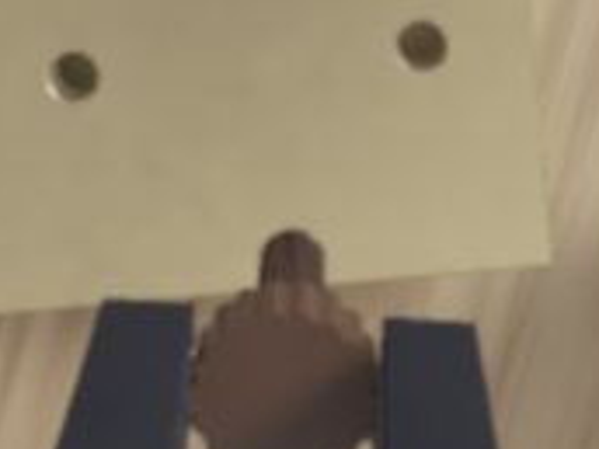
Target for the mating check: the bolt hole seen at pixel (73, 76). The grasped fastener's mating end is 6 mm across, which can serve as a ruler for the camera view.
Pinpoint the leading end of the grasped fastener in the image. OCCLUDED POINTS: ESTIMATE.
(292, 258)
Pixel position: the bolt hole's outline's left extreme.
(48, 76)
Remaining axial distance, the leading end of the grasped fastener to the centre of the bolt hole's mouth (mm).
67.1 mm
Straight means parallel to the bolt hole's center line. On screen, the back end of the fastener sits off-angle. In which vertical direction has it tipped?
Down
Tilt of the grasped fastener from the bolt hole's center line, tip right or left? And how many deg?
right, 0.8°
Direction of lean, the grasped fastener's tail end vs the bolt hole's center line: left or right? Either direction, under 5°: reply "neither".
neither
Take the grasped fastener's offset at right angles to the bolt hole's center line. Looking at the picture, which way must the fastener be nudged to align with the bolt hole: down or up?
Up
